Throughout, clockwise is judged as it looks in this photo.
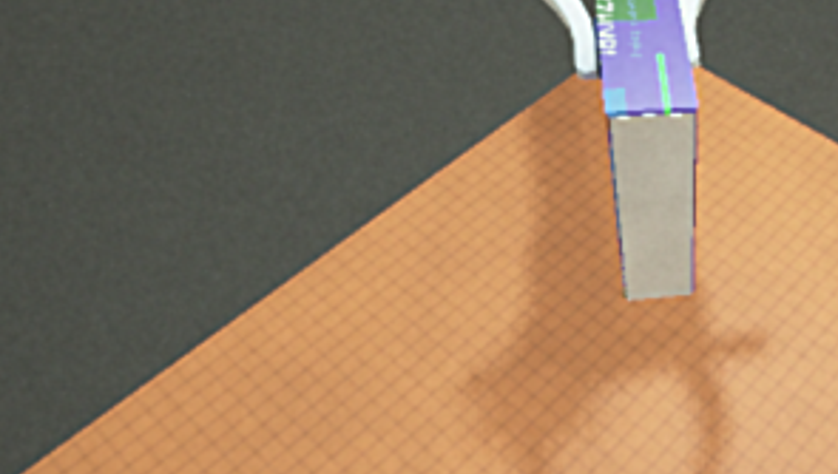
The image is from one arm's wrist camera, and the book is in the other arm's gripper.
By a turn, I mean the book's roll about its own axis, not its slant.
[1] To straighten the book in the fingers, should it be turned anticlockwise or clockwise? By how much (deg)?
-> Anticlockwise, 4°
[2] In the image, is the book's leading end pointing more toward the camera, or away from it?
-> Toward
